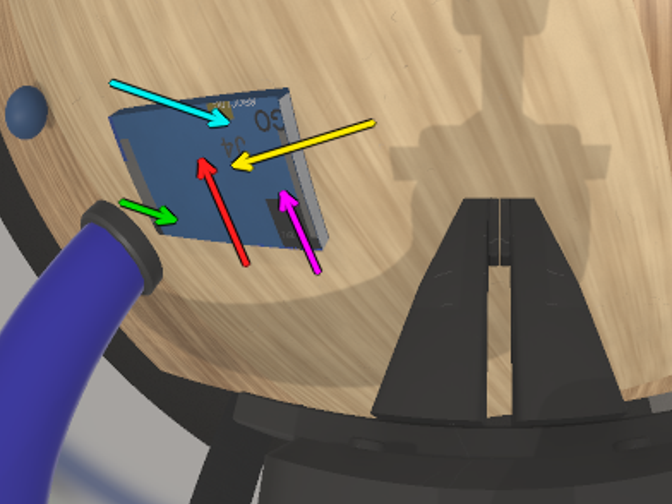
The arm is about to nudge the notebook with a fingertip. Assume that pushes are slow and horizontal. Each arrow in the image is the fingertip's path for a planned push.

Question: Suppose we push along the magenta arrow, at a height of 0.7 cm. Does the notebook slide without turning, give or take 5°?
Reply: No
